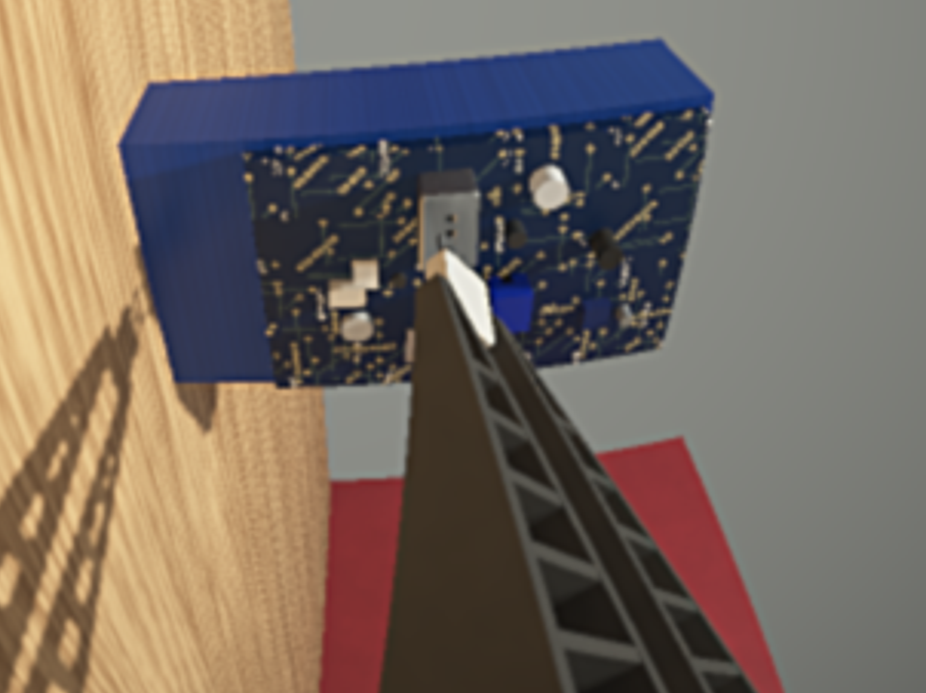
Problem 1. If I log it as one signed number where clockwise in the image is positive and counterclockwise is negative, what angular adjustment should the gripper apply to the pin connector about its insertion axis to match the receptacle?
40°

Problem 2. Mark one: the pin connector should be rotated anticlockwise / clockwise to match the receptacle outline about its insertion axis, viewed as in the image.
clockwise

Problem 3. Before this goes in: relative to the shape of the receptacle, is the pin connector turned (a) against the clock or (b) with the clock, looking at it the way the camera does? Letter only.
a
